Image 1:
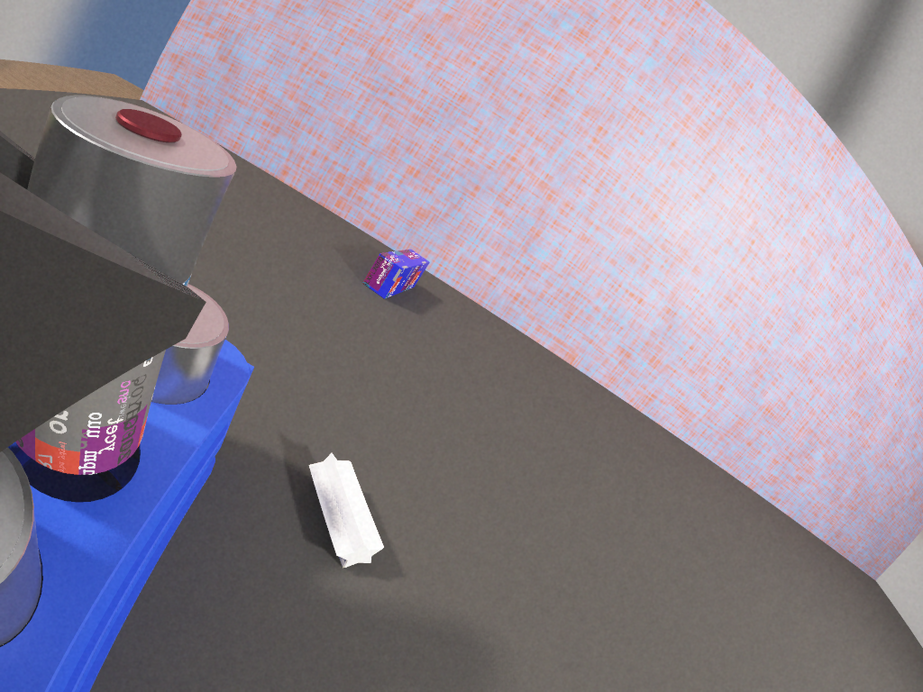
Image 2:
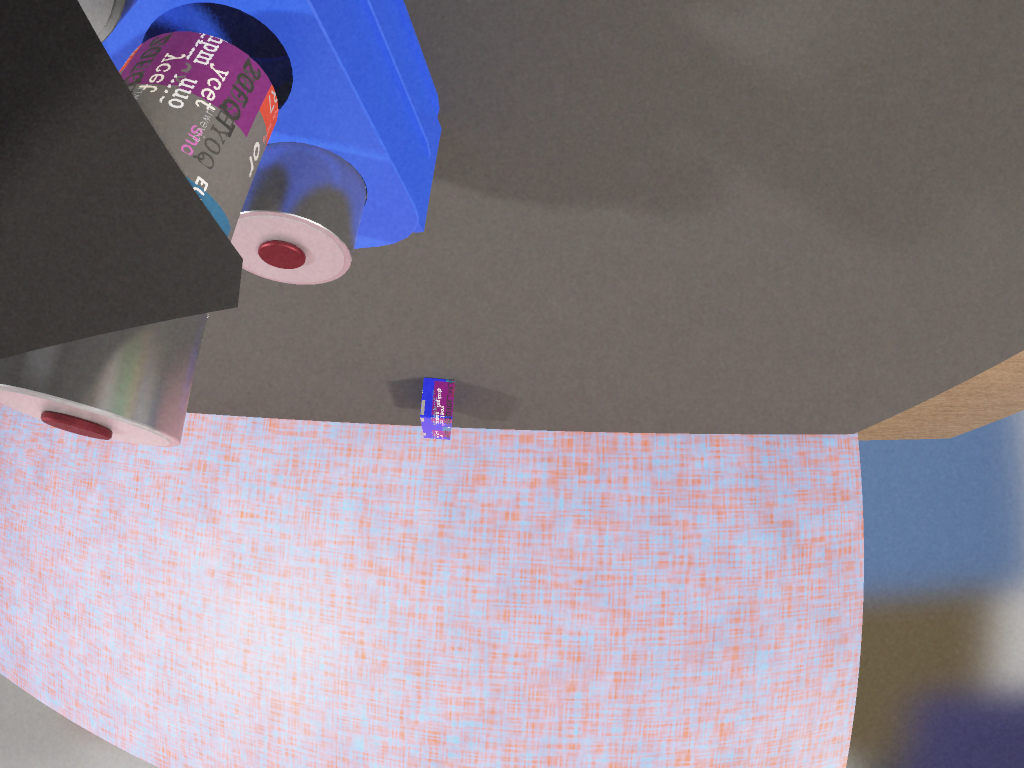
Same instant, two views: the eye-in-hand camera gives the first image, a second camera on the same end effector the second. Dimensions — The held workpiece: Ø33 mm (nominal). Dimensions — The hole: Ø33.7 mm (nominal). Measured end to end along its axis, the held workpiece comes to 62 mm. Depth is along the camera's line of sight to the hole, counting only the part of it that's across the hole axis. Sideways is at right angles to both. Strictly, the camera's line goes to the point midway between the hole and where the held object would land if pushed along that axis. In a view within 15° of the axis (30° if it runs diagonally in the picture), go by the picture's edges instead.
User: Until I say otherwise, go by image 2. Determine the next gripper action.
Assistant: It's lined up and straight, so push it straight in.
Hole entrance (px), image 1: (73, 439)
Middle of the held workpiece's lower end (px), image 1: (74, 413)
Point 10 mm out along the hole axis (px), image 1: (76, 408)
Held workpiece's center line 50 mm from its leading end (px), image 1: (123, 192)
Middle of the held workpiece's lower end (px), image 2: (198, 98)
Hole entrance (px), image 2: (213, 70)
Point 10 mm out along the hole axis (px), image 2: (194, 104)
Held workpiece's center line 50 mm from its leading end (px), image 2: (95, 348)
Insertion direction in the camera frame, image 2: [0.05, -0.95, 0.30]
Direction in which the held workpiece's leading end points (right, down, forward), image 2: [0.05, -0.95, 0.30]
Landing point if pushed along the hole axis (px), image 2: (214, 70)
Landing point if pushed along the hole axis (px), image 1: (72, 439)
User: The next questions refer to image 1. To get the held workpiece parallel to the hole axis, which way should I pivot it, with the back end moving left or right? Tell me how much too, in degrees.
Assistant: Right, 0.1°
